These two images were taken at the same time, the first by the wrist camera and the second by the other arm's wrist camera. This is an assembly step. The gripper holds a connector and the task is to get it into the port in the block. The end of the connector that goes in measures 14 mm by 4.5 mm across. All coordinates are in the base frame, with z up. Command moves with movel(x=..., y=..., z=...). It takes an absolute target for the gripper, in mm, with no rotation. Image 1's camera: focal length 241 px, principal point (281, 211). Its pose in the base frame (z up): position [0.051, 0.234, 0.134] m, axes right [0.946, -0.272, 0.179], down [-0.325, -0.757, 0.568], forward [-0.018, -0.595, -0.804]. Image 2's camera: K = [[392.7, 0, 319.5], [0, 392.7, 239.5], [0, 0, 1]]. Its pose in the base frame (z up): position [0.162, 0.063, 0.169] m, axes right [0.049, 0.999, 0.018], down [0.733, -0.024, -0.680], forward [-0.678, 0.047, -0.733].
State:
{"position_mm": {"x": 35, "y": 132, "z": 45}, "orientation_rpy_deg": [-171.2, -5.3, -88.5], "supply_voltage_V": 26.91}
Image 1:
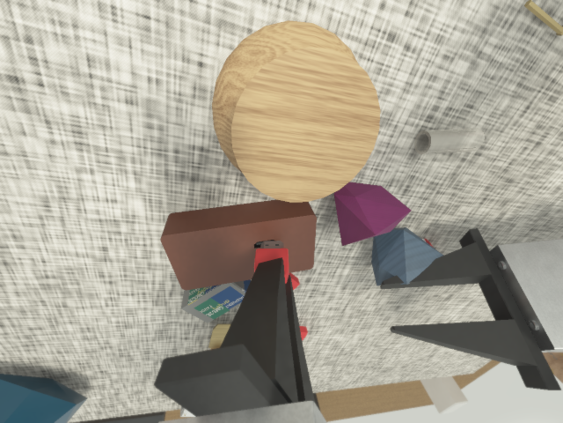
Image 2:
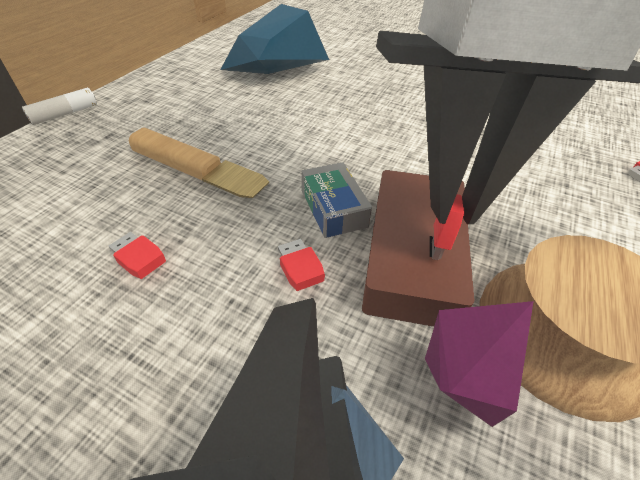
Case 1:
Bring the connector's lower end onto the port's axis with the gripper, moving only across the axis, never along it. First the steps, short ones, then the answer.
Now at {"x": 35, "y": 132, "z": 45}
Move by {"x": -4, "y": 1, "z": 0}
x: 35 - 4 = 31
y: 132 + 1 = 133
z: 45 + 0 = 45
Final answer: movel(x=31, y=133, z=45)
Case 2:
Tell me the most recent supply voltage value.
26.91 V
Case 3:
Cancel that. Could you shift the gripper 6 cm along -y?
movel(x=35, y=72, z=45)
